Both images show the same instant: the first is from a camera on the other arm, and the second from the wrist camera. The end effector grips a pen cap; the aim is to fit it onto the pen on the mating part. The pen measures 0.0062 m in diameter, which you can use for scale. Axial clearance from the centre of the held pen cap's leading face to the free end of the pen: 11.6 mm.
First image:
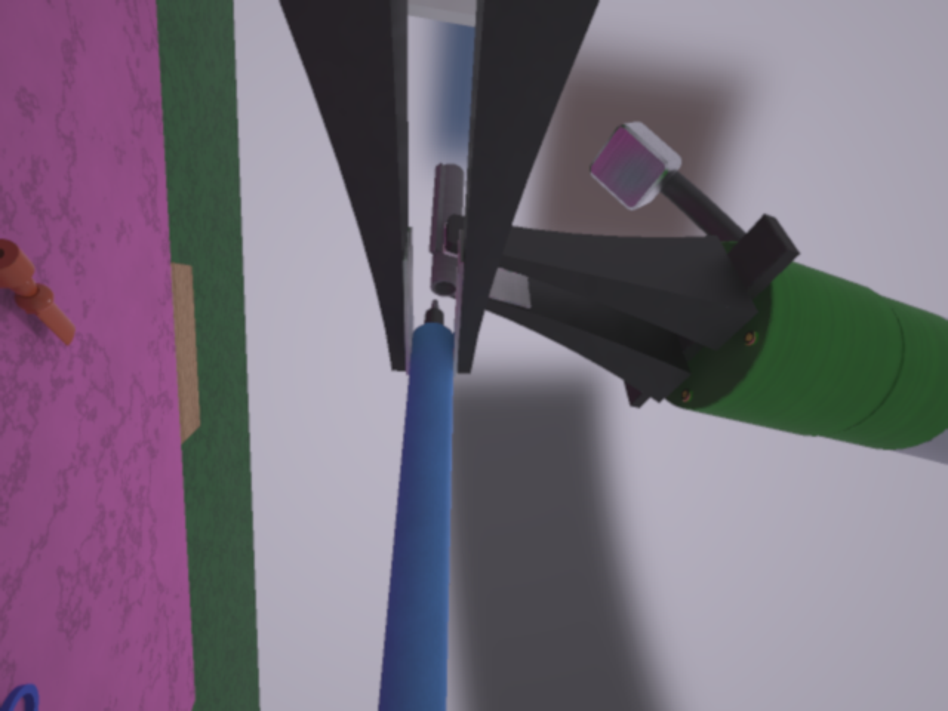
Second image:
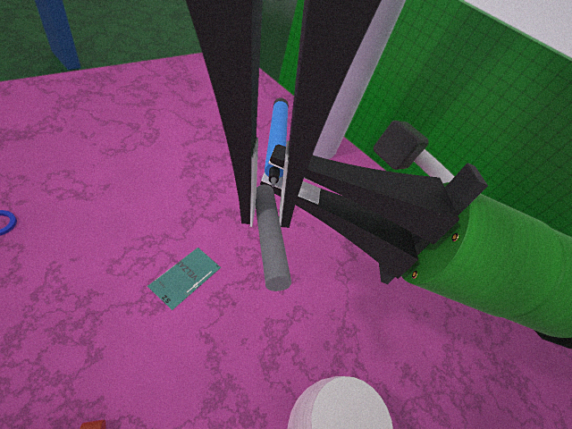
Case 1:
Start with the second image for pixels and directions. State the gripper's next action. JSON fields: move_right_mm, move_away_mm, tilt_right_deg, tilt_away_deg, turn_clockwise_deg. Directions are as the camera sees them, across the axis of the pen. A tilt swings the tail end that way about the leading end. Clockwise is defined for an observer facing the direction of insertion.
{"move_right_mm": 4.4, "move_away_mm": 3.9, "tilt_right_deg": -11, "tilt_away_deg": -2, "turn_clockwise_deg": 0}
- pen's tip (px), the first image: (435, 301)
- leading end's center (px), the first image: (445, 288)
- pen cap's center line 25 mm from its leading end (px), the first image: (448, 230)
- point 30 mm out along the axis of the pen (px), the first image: (438, 239)
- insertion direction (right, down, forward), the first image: [0.02, 0.76, -0.65]
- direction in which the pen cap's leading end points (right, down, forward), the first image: [-0.01, 0.87, -0.49]
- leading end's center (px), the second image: (263, 192)
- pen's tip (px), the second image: (273, 185)
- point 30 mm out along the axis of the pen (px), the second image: (269, 224)
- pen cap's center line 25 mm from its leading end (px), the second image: (269, 229)
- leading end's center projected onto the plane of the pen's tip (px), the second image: (265, 178)
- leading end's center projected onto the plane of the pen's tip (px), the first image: (444, 314)
